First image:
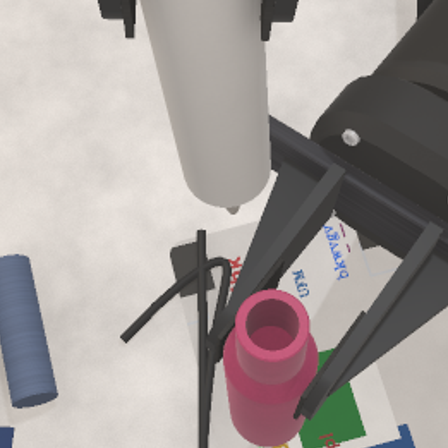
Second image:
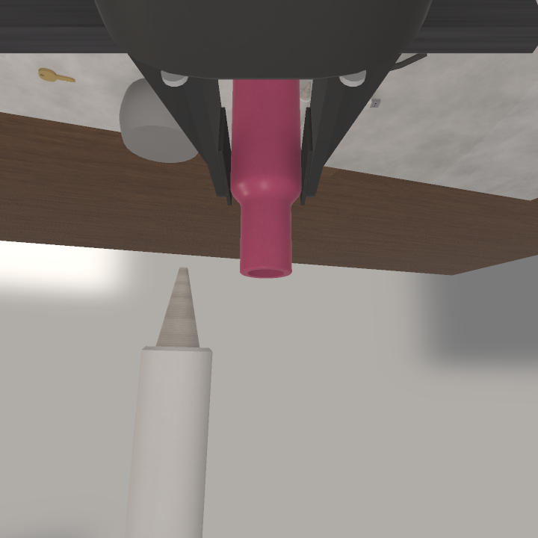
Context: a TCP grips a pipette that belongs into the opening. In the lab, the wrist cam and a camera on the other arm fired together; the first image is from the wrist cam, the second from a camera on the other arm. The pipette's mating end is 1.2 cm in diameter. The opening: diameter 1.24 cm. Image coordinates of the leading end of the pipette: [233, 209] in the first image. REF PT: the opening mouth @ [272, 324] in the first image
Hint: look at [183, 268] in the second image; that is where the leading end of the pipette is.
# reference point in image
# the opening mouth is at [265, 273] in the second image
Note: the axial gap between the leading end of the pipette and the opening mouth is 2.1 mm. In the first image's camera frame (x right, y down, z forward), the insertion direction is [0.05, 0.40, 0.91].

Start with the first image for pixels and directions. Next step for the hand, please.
Swing the pipette's back end 2° right, pivoting on its tip. Shift the pipette 9 mm right and 28 mm closer to the camera. Then slide it straight in.
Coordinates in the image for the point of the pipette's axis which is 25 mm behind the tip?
[226, 164]
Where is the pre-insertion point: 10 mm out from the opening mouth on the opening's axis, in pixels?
[273, 311]
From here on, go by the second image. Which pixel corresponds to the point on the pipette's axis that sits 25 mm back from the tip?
[177, 356]
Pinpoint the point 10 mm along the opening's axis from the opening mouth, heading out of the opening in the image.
[265, 303]
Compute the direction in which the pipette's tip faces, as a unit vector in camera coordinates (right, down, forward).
[0.03, -0.98, 0.20]
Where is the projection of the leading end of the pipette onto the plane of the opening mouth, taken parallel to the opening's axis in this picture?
[184, 260]
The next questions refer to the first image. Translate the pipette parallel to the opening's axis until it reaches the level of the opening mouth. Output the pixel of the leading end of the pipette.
[233, 213]
